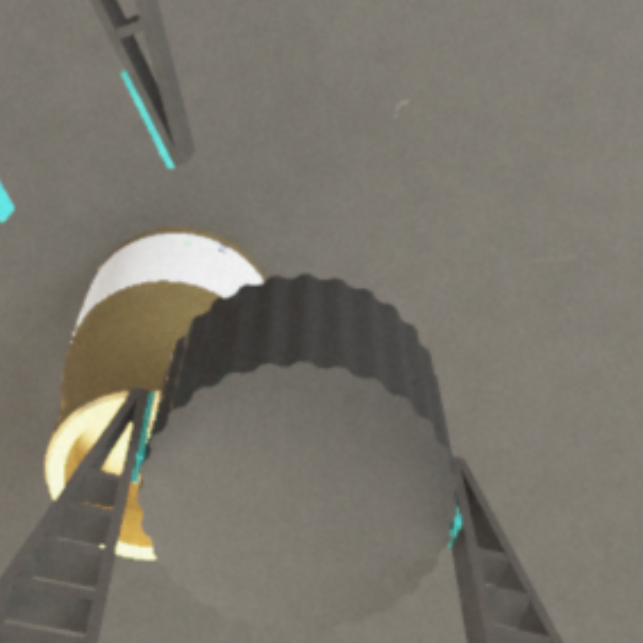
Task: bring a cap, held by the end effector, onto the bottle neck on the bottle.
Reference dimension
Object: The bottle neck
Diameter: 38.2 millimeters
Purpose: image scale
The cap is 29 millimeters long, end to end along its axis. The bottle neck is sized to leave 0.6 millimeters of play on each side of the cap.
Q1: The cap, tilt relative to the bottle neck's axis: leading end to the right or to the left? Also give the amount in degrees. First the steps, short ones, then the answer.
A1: Leading end at (300, 401)
20 mm back along its center line: (298, 469)
If it were straight, that would be at (300, 474)
The difference has a component of 2.6 px to the left
At about 7.03 px/mm, that's 2.6 / 7.03 = 0.4 mm
Its back end leans asin(0.4 / 20) = 1° that way, so its leading end points to the right
Final answer: right, 1°
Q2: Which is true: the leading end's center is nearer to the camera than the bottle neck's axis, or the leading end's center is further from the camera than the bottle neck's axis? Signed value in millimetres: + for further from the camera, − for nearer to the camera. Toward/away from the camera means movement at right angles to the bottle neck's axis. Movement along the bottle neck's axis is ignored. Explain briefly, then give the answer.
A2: Leading end at (300, 401), bottle neck at (147, 481)
Gap along the axis ≈ 21.6 mm
Pushed straight on, it lands at (301, 336)
Its miss has a component of 161.3 px nearer to the camera
Scale that way ≈ 4.72 px/mm
Offset = 161.3 / 4.72 = 34.2 mm
Final answer: -34.2
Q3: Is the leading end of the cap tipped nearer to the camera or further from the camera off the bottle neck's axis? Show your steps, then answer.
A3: Leading end at (300, 401)
20 mm back along its center line: (298, 469)
If it were straight, that would be at (300, 474)
The difference has a component of 5.5 px nearer to the camera
At about 5.83 px/mm, that's 5.5 / 5.83 = 0.9 mm
Its back end leans asin(0.9 / 20) = 3° that way, so its leading end points further from the camera
Final answer: further
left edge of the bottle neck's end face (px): (48, 470)
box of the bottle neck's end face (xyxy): [48, 397, 245, 558]
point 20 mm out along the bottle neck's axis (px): (133, 549)
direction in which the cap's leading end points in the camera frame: [0.02, -0.43, 0.90]
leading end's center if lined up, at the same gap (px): (132, 555)
